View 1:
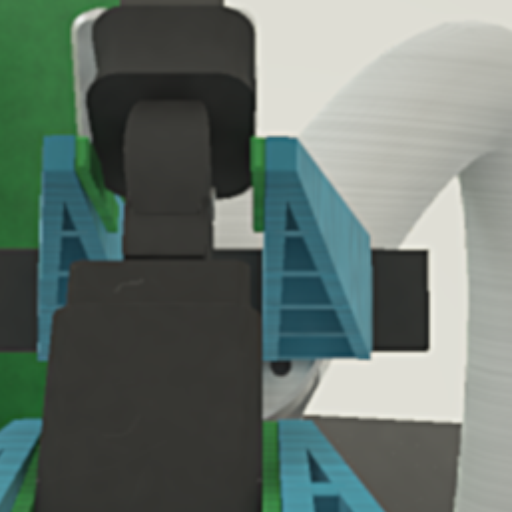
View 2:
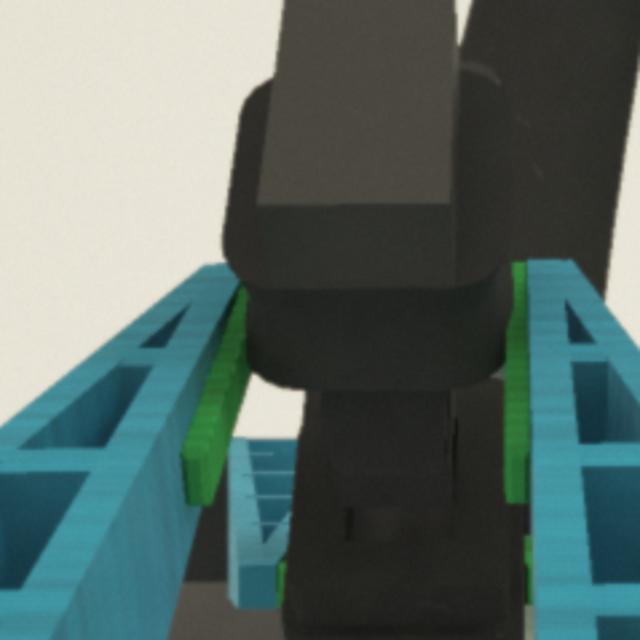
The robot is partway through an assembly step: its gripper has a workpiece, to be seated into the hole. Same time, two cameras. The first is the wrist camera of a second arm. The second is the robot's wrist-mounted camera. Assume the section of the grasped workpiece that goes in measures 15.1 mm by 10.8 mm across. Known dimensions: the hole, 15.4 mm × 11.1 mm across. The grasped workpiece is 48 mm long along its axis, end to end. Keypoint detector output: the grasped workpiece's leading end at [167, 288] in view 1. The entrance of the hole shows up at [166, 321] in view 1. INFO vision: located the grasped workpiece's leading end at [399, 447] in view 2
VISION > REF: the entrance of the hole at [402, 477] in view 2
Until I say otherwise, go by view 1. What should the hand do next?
It's lined up and straight, so guide it straight in.
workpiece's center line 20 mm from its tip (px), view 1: [172, 170]
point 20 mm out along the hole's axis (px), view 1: [171, 200]
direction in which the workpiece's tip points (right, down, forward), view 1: [0.00, 0.88, -0.48]
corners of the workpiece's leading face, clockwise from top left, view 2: [352, 392], [451, 391], [449, 506], [344, 507]
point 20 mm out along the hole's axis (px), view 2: [389, 353]
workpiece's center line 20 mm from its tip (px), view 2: [386, 317]
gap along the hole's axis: 5 mm
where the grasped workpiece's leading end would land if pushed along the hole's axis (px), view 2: [402, 477]
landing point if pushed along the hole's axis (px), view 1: [166, 321]
